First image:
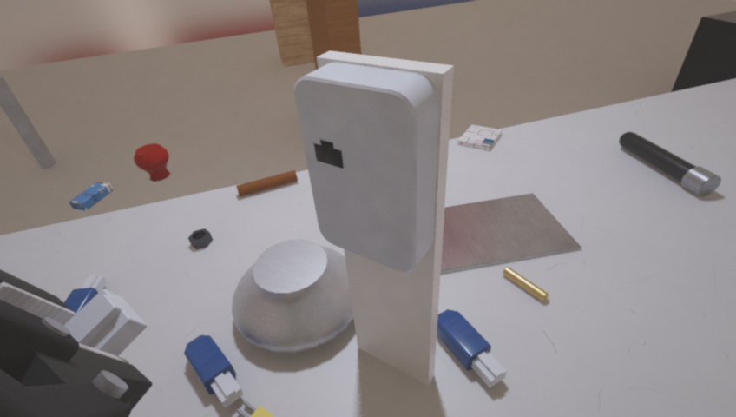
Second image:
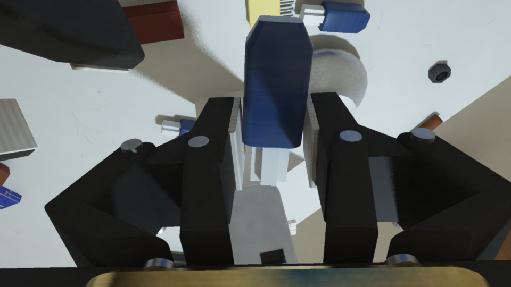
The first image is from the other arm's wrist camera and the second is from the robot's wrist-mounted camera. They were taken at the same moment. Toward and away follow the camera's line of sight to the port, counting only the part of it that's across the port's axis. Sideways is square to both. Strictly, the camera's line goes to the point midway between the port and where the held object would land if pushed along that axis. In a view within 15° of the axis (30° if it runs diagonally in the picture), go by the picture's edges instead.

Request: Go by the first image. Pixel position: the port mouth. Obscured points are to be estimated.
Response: (328, 155)
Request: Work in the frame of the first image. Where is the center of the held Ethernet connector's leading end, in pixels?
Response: (125, 307)
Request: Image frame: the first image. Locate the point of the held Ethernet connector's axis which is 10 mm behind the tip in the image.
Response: (89, 342)
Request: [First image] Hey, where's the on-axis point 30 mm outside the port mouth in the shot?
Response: (270, 199)
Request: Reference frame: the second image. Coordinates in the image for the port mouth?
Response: (272, 257)
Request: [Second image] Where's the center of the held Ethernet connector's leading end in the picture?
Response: (267, 175)
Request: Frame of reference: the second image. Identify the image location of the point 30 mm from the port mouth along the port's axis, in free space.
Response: (271, 234)
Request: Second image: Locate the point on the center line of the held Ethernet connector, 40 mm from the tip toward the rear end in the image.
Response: (277, 57)
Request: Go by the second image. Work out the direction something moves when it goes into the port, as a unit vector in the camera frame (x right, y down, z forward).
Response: [0.07, 0.63, 0.77]
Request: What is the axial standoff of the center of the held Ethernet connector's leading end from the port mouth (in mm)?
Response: 78 mm
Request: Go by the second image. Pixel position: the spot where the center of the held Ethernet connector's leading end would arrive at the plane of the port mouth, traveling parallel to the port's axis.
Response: (273, 257)
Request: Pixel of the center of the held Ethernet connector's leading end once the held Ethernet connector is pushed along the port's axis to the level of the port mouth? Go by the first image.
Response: (327, 155)
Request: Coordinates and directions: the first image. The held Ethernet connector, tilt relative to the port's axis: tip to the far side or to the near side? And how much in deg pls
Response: near side, 20°
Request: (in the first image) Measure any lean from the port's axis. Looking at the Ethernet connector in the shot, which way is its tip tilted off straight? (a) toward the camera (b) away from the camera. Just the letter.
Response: a
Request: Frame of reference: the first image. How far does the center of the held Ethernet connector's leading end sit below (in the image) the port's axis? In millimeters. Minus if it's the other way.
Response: 0
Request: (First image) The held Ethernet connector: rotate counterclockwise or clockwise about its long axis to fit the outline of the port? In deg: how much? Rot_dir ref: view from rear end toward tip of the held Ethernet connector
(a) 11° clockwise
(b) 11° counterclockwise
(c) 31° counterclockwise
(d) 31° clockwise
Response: b
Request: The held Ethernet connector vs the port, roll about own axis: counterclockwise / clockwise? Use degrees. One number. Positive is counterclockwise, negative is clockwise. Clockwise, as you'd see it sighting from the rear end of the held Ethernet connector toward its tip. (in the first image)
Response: -11
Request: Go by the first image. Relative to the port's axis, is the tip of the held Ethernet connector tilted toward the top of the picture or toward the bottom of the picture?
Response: up
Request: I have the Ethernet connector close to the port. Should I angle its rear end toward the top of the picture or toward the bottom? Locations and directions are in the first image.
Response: Top
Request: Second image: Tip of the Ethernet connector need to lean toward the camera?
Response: No
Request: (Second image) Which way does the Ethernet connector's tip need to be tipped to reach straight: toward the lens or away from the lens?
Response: Away from the lens, by 21°.
